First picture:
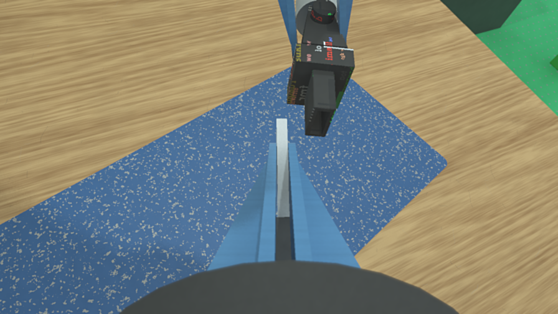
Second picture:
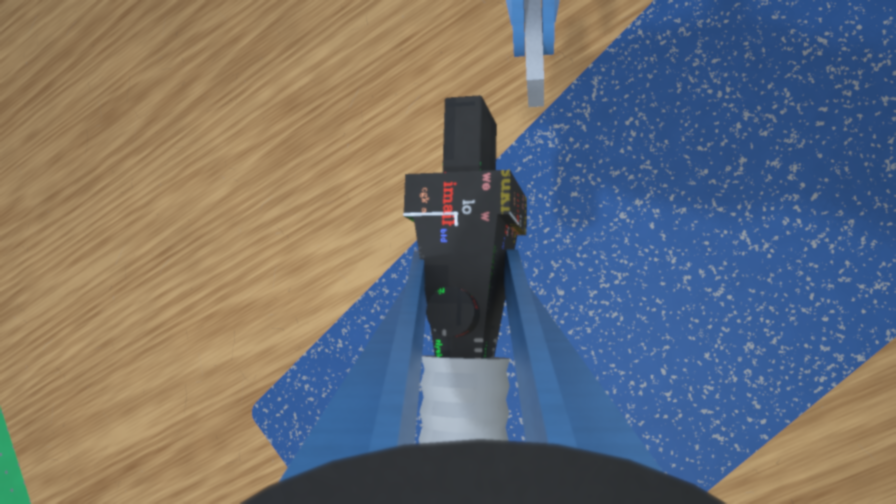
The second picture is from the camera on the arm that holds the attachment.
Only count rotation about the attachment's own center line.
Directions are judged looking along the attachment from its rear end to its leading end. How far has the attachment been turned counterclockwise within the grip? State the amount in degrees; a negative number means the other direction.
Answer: 13.4

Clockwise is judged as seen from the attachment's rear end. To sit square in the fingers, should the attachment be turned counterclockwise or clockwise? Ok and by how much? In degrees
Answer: Clockwise, 13.4°
